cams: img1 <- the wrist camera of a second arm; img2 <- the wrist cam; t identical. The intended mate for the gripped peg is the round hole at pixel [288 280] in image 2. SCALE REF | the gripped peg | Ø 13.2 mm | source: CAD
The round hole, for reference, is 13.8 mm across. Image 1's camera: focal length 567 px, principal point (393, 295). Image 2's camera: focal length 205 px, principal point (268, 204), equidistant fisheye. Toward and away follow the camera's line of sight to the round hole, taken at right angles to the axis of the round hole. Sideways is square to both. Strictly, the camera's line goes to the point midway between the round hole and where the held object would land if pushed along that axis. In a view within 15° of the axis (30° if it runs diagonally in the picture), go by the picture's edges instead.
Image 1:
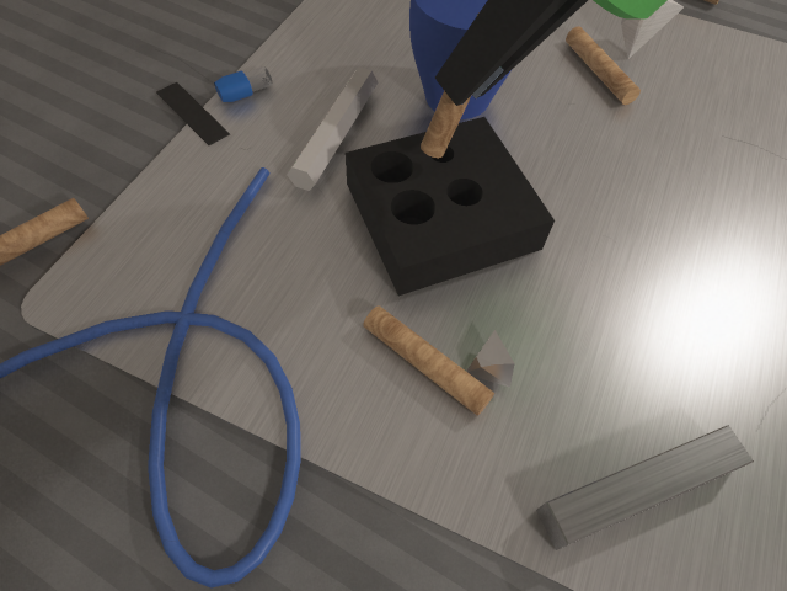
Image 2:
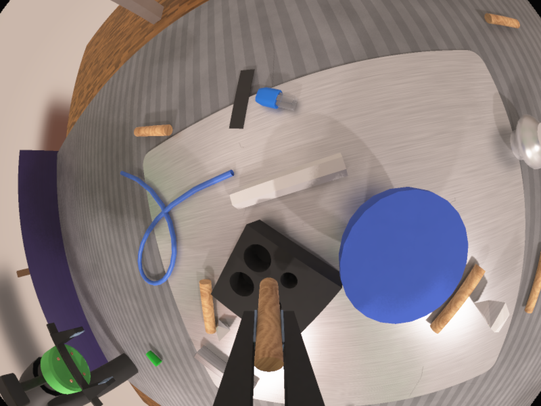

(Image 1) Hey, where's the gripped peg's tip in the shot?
(431, 150)

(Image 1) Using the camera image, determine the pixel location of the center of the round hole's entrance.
(442, 153)

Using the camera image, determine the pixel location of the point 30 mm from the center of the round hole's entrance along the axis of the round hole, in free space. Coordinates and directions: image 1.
(448, 110)

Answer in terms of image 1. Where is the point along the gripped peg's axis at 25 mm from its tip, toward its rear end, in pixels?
(450, 108)

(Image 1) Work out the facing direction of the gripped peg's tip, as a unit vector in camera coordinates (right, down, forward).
[-0.33, 0.66, 0.68]

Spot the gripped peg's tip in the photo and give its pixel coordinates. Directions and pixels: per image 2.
(268, 285)

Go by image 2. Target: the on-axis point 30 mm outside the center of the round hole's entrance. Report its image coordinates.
(275, 299)

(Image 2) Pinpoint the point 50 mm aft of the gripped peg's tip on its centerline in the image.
(268, 335)

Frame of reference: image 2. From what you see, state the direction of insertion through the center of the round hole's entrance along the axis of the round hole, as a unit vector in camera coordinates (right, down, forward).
[0.36, -0.08, 0.93]

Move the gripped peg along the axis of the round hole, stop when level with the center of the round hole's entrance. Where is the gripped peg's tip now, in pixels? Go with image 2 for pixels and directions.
(274, 278)

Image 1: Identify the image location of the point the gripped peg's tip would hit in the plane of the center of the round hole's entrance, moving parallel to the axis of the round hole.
(430, 165)

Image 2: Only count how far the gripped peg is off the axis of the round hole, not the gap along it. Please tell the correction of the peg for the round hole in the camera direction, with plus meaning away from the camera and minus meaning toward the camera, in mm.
-6.4 mm

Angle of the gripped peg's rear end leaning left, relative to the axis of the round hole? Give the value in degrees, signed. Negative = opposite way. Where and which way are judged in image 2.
-21

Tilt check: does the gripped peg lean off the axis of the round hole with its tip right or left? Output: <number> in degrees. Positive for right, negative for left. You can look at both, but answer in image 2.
-21
